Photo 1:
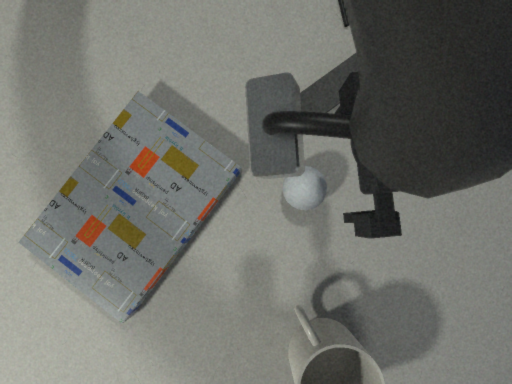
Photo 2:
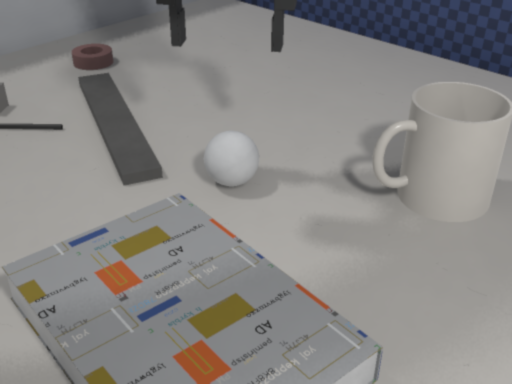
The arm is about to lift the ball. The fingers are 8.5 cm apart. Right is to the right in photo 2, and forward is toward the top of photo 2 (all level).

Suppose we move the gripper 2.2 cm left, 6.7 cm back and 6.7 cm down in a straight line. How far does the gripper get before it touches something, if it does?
All the way
